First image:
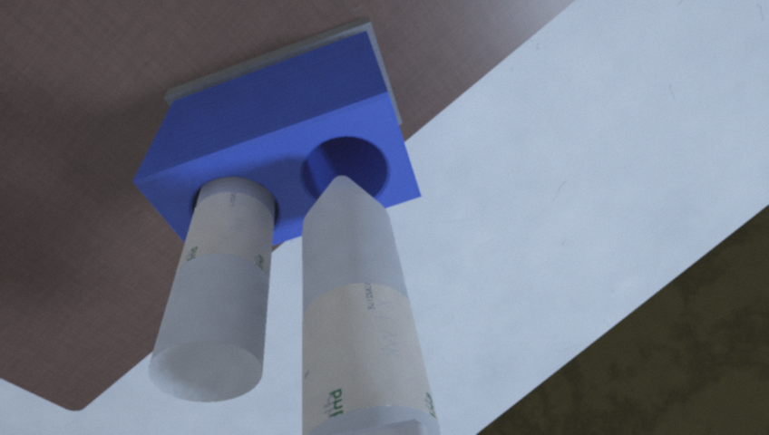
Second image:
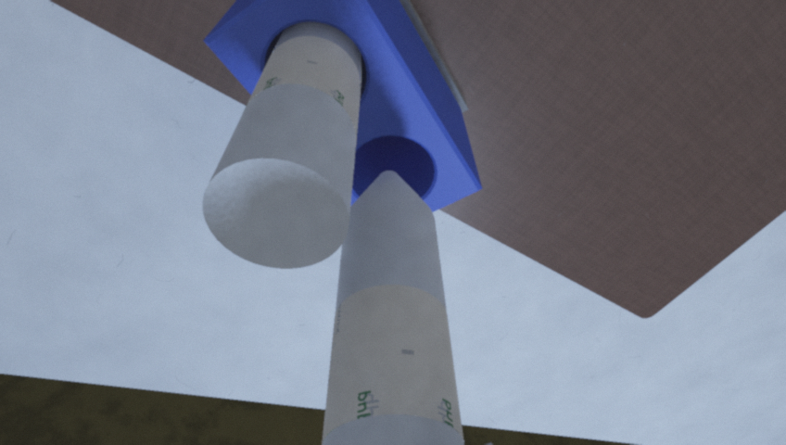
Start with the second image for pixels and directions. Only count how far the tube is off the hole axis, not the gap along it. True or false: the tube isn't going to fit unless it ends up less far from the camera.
False

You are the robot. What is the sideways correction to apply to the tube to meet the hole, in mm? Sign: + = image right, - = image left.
+0.8 mm

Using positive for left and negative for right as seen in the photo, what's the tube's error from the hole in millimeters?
+0.8 mm

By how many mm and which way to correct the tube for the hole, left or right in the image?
0.8 mm right
